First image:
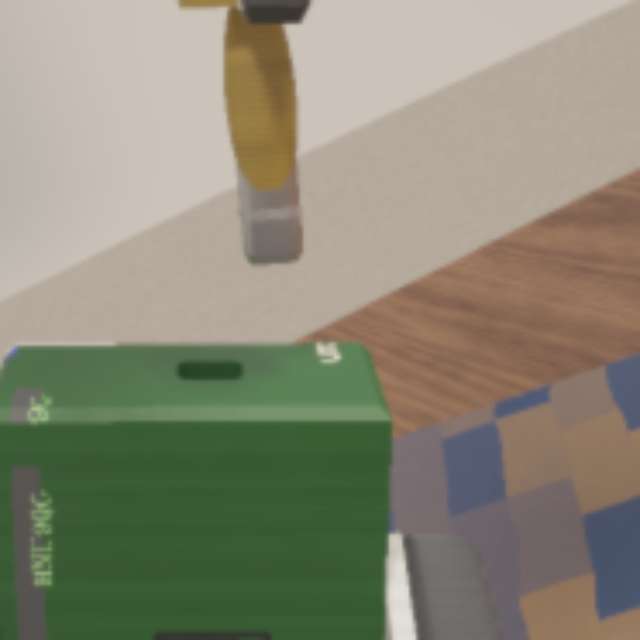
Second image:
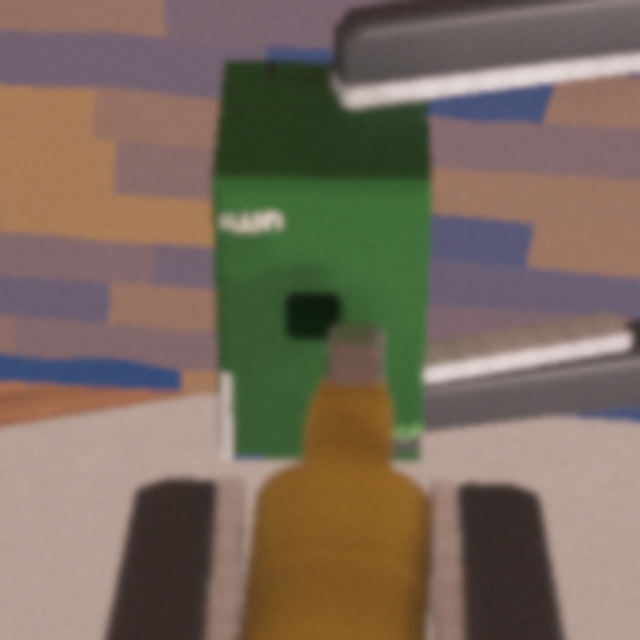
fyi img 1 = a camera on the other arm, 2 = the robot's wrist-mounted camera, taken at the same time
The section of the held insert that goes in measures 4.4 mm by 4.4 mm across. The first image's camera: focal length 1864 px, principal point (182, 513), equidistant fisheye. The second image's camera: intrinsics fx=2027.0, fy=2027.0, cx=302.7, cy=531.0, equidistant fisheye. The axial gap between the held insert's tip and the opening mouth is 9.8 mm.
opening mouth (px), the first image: (210, 370)
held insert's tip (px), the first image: (273, 259)
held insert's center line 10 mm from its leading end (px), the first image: (262, 127)
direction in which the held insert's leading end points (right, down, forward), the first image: [0.09, 0.94, 0.32]
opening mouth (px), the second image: (313, 316)
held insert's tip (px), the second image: (357, 340)
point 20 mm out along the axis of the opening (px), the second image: (308, 465)
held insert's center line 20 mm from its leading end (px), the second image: (343, 519)
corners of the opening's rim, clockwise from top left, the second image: (283, 291), (343, 292), (342, 340), (283, 340)
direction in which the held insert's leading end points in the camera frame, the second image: [0.07, -0.72, 0.69]
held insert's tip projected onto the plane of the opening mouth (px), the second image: (357, 271)
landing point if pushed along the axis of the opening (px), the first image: (272, 384)

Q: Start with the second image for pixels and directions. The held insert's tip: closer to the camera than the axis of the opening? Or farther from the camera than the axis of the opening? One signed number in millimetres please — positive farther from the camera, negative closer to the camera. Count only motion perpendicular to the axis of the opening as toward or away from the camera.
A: -4.7

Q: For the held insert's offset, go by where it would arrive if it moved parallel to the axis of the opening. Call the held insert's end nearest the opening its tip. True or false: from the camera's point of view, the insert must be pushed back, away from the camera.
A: True

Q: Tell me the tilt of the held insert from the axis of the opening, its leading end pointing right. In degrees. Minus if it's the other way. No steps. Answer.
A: 3

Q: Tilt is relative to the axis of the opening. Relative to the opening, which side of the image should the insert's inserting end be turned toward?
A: Left

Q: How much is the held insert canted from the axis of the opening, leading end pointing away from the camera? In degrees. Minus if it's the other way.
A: -5

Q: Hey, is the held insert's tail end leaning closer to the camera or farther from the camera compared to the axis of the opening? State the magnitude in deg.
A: 5 deg farther

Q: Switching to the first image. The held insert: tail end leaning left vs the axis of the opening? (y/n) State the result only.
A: yes

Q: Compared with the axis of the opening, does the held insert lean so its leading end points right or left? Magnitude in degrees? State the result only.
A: 5 deg right
